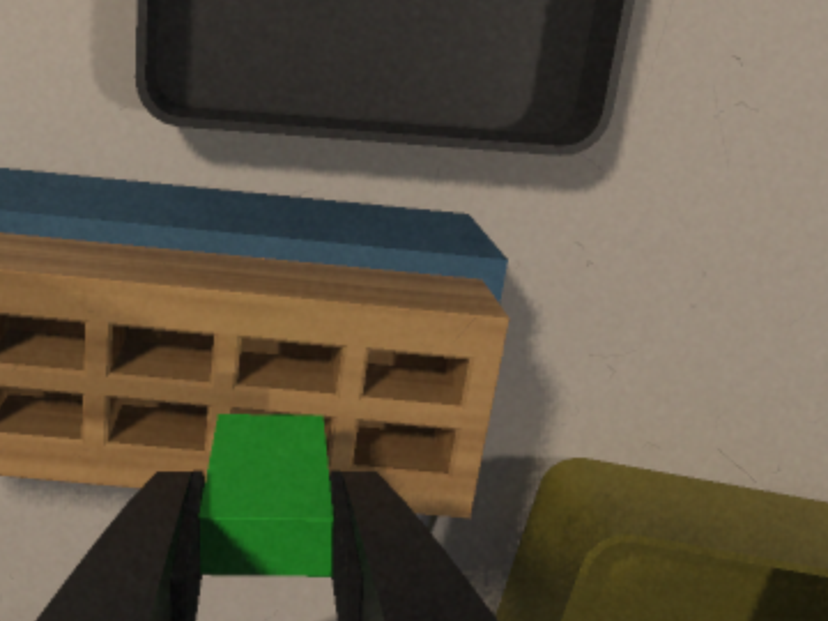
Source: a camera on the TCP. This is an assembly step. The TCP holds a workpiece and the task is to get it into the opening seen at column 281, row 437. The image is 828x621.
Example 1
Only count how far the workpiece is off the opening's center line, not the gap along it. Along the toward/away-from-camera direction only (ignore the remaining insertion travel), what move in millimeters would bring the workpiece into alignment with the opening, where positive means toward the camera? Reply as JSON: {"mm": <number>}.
{"mm": -8.3}
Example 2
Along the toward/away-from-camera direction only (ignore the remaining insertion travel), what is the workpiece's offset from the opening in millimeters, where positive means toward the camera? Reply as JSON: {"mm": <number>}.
{"mm": 8.3}
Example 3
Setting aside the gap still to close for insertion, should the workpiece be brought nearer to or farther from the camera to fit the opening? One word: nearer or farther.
farther
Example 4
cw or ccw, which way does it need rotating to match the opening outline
cw
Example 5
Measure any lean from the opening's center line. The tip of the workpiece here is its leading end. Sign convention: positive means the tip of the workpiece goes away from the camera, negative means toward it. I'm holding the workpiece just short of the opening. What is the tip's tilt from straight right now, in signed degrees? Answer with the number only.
3
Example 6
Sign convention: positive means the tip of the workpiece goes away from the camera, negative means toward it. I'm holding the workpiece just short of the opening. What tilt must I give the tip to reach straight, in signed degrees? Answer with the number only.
-3
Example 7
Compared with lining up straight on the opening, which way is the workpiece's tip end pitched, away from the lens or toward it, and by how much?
Away from the lens, 3°
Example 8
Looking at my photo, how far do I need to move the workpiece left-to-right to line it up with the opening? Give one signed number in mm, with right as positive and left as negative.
+2.3 mm
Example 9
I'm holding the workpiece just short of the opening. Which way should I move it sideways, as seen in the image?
Right.
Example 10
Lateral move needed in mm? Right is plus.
2.3 mm
